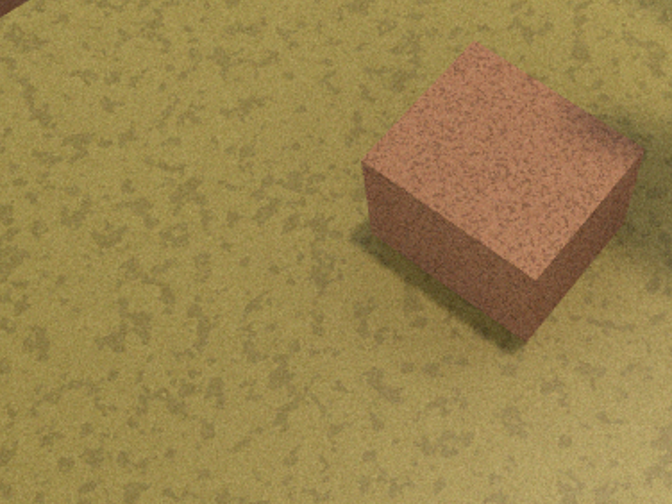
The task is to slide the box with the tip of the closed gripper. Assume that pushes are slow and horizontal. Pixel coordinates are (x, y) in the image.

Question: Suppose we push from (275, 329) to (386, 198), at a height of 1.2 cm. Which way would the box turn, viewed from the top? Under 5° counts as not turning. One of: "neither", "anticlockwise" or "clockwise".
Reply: clockwise
